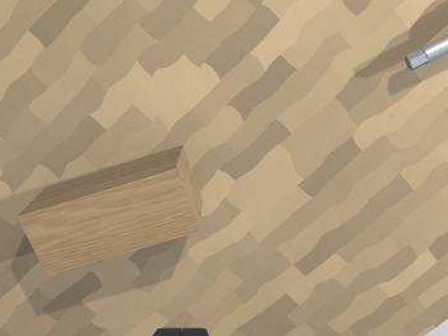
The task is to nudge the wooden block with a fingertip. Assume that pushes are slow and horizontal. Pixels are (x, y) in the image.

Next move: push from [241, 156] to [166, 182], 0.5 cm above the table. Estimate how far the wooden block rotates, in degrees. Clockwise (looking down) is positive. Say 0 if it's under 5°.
0
